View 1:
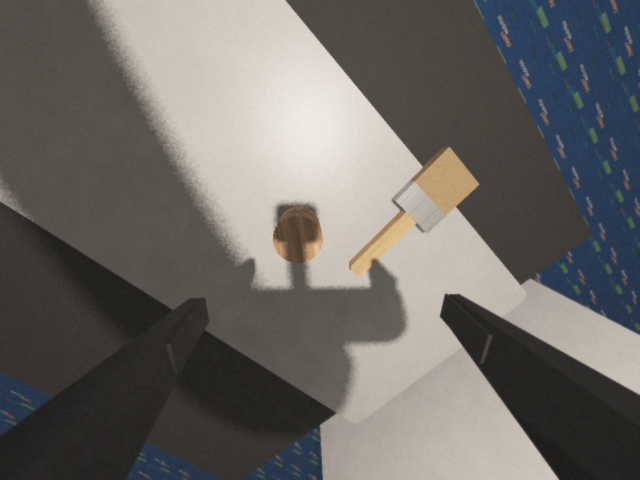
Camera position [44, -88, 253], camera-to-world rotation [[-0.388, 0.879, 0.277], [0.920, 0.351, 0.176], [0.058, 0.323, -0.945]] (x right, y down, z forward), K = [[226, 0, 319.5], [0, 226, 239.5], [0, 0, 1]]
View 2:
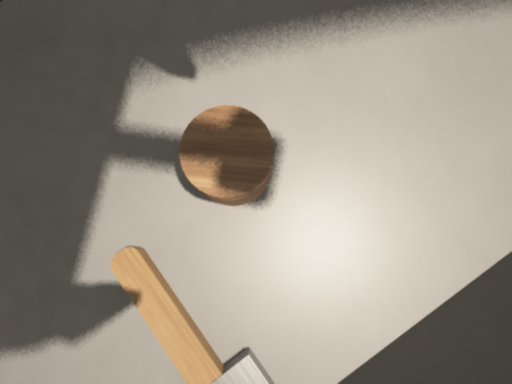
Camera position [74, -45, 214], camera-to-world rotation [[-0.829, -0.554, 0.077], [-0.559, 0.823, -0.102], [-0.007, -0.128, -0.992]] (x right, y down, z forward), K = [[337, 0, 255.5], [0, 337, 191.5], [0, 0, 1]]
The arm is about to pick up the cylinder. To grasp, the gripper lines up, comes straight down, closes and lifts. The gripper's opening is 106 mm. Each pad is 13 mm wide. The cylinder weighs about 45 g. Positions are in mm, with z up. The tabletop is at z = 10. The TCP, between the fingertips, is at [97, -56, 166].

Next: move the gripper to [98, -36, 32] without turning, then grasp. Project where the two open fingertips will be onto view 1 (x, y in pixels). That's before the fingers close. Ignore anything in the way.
[281, 234] and [384, 234]

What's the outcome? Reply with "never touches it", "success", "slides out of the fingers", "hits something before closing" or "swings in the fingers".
hits something before closing

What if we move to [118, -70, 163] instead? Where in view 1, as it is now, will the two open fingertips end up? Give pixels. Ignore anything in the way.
[168, 331] and [391, 325]

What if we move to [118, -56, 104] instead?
[236, 278] and [380, 276]

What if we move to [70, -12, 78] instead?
[315, 231] and [442, 232]

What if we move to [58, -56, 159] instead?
[239, 223] and [479, 224]

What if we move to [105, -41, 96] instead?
[263, 266] and [401, 265]

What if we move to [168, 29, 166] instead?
[322, 447] and [493, 437]

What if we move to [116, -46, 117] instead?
[246, 291] and [399, 289]
